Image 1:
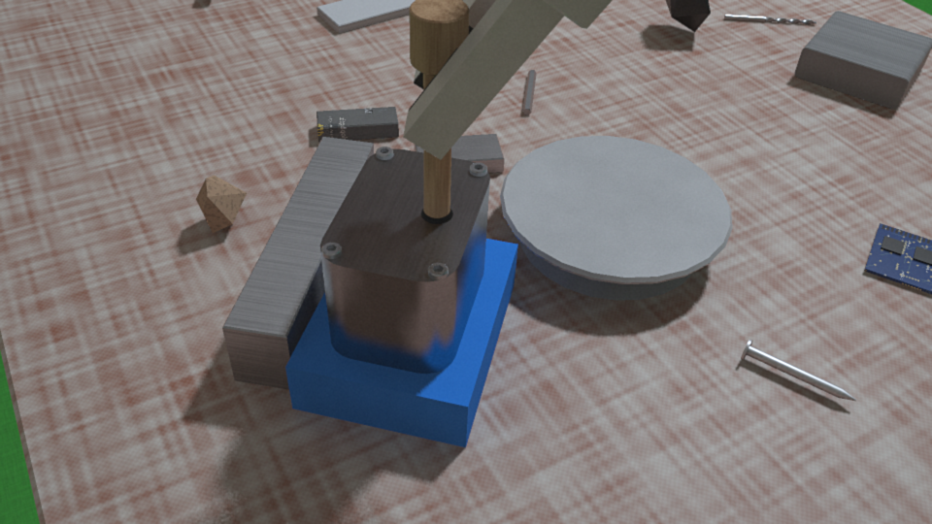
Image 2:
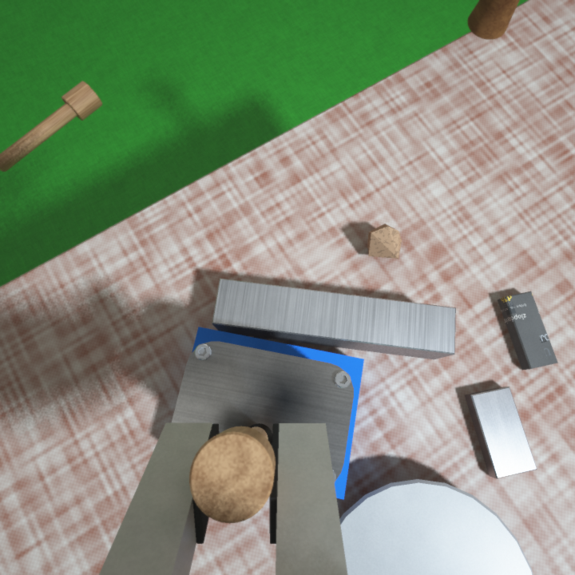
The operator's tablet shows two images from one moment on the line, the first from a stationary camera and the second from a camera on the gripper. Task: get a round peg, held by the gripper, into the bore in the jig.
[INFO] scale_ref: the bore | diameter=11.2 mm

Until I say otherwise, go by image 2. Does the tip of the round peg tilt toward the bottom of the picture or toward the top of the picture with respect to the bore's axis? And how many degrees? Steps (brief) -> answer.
Tip at (256, 439)
50 mm back along its center line: (243, 458)
If it were straight, that would be at (243, 458)
The difference has a component of 0.0 px toward the bottom of the picture
At about 4.12 px/mm, that's 0.0 / 4.12 = 0.0 mm
Its back end leans asin(0.0 / 50) = 0° that way
Final answer: 0 deg
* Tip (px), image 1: (436, 212)
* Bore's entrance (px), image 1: (437, 213)
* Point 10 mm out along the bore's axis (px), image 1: (437, 191)
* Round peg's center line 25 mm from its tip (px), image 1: (437, 152)
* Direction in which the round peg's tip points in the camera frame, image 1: [-0.03, 0.73, 0.68]
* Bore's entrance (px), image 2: (258, 438)
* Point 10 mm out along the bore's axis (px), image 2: (256, 441)
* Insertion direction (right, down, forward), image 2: [-0.01, 0.26, 0.97]
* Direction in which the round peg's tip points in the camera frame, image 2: [-0.01, 0.26, 0.97]
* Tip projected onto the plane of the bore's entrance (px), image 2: (256, 438)
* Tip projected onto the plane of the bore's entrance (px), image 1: (436, 215)
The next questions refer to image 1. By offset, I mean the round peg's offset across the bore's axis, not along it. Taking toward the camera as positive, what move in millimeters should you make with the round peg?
-0.9 mm
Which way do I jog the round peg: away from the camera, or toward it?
away
